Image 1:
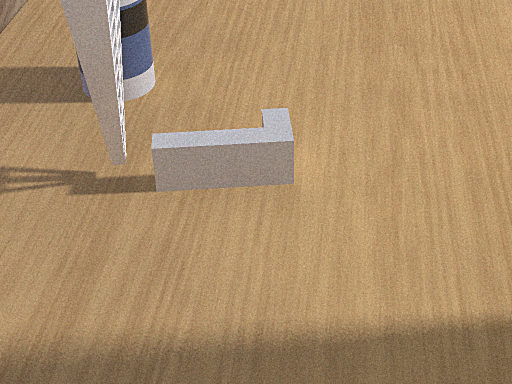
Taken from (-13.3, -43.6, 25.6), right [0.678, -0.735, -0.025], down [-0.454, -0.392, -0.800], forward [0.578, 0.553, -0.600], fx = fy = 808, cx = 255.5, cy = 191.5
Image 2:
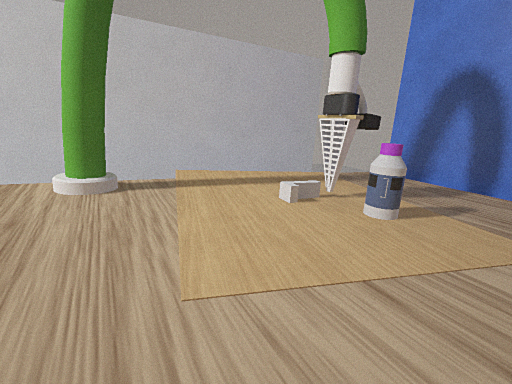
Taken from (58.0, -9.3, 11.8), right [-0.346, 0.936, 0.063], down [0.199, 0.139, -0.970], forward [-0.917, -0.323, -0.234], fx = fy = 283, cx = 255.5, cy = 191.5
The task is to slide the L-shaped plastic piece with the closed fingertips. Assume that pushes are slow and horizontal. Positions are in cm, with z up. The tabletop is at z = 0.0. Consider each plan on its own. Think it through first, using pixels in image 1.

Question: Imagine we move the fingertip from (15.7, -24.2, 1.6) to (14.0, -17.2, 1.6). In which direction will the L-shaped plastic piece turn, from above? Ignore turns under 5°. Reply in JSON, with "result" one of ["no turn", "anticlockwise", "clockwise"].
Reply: Center of mass: (234, 154)
Path: (372, 162) to (251, 128)
Looking along the push, its line passes 2.4 cm right of the center of mass.
Pushing on the right turns it counterclockwise.
Answer: {"result": "anticlockwise"}

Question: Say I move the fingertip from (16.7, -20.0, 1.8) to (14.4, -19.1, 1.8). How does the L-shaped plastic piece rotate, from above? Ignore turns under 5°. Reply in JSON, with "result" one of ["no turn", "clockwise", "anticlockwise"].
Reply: Center of mass: (234, 154)
Path: (320, 122) to (281, 133)
The line of the push goes through the center of mass.
That leaves almost no lever to turn it.
Answer: {"result": "no turn"}
